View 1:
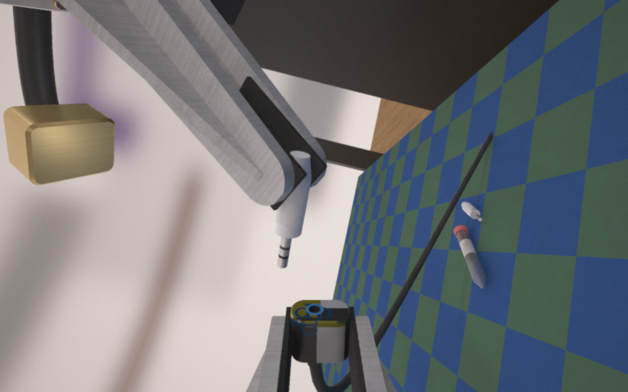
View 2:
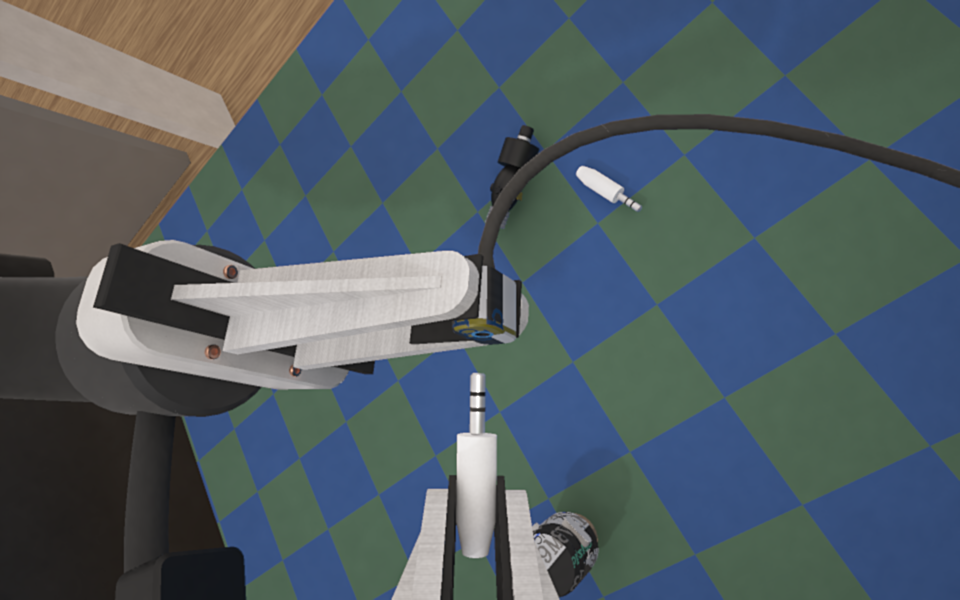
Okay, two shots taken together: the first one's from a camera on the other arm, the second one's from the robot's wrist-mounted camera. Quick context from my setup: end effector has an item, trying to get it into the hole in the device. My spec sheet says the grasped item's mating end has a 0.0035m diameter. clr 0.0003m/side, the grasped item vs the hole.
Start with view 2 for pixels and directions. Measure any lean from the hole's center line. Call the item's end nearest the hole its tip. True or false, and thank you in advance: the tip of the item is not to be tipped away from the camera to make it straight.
False
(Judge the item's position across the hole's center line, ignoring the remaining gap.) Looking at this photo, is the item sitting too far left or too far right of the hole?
It's sitting too far left.
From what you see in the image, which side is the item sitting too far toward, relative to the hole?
The left
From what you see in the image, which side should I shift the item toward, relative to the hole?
The right
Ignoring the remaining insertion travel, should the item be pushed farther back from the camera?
Yes.
